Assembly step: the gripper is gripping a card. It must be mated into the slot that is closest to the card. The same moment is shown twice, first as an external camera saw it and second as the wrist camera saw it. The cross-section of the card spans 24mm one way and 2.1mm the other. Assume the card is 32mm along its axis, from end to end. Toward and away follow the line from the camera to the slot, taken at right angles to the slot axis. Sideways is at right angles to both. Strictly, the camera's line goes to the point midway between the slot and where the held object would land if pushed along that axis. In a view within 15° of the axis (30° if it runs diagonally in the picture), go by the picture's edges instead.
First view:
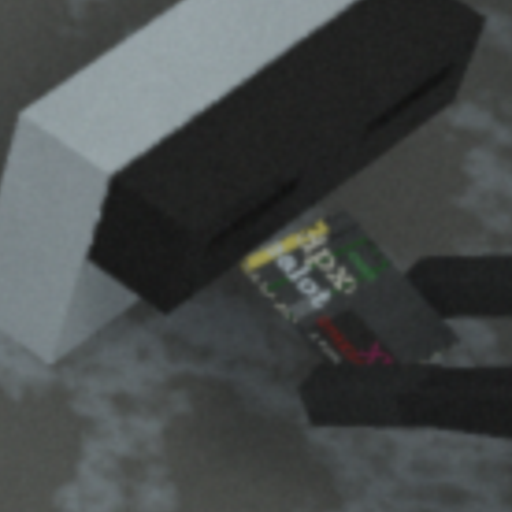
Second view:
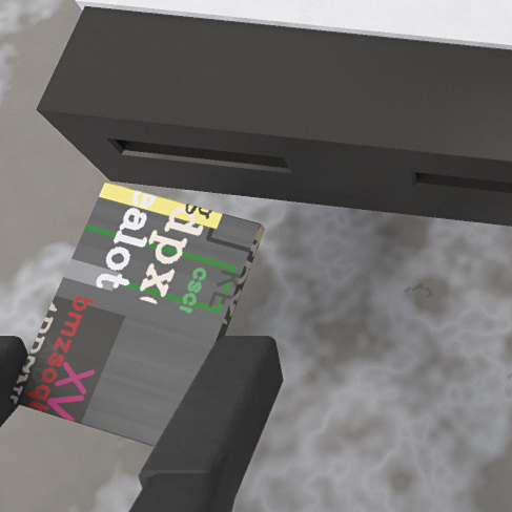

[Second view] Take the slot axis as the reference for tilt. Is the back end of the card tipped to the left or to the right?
left
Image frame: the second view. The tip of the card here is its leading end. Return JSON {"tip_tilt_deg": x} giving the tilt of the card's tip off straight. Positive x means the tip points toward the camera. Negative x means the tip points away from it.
{"tip_tilt_deg": 13.0}
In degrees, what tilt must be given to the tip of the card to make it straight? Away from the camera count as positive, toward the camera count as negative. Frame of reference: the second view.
+13.0°
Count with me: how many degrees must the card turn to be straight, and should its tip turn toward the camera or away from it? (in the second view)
13.0 degrees, away from the camera.
